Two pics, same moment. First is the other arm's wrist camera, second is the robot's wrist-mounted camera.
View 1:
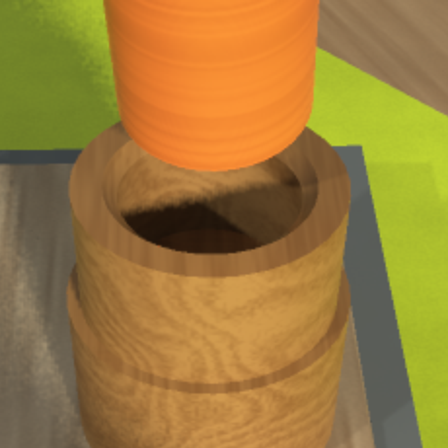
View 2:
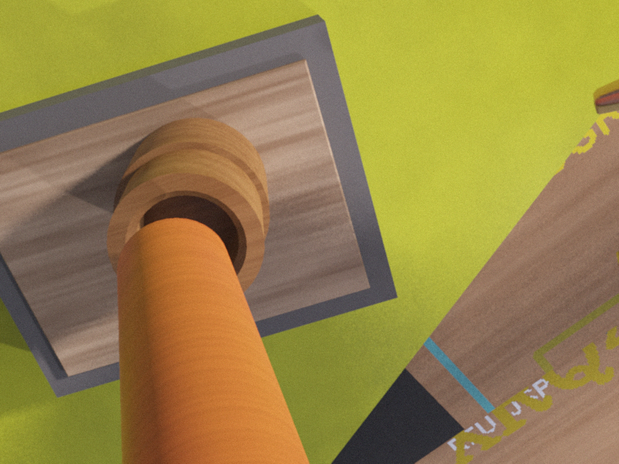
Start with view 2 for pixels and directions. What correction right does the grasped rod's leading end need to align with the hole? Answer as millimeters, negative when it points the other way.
1.8
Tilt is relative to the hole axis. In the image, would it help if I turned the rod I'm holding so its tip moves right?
Yes
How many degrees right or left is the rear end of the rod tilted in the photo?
10° right.
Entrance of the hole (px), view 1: (210, 182)
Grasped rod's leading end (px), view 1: (215, 97)
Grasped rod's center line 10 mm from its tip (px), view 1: (212, 35)
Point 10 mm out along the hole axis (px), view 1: (210, 120)
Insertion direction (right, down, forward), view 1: [-0.01, 0.63, 0.78]
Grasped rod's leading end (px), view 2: (174, 269)
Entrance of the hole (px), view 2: (186, 246)
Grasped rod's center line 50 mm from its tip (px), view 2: (201, 404)
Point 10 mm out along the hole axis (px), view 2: (183, 264)
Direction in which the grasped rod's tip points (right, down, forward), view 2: [-0.27, -0.38, 0.88]
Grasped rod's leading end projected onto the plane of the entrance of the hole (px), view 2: (179, 246)
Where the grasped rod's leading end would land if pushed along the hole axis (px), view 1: (214, 175)
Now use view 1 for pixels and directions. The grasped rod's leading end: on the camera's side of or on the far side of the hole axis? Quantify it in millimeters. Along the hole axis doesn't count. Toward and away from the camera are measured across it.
Far side, 1.8 mm
